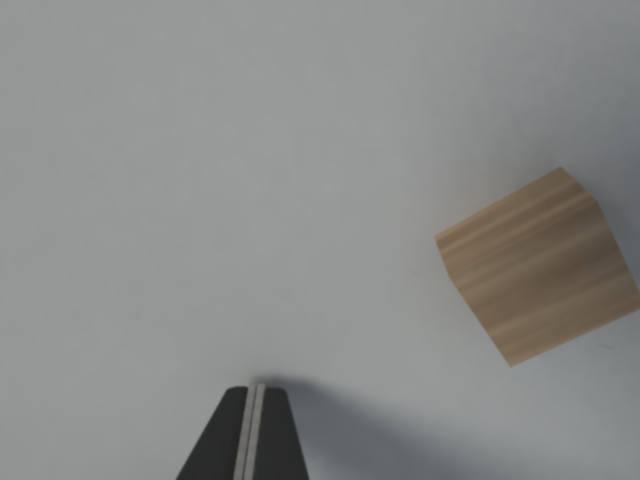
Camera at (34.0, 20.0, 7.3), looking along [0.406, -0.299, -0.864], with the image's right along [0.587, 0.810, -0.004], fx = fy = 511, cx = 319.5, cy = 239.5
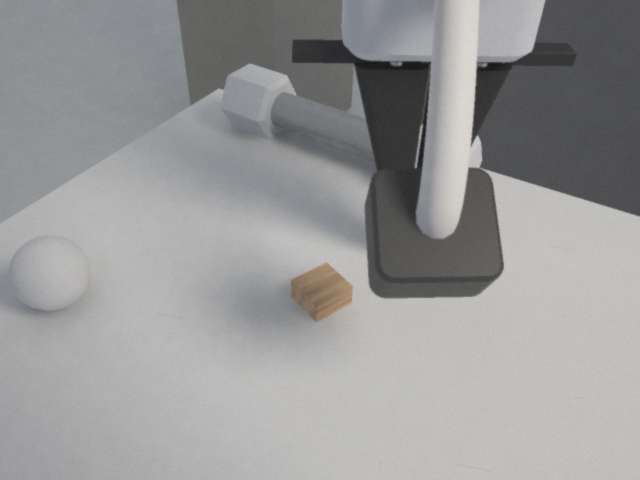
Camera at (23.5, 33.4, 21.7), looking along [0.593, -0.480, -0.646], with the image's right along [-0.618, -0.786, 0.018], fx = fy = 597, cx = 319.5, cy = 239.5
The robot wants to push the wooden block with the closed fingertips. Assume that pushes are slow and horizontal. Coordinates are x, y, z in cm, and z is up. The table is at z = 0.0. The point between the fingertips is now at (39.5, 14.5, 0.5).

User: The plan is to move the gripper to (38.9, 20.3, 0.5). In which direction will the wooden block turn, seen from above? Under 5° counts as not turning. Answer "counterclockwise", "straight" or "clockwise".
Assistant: clockwise

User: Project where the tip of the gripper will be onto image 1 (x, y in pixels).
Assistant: (523, 225)
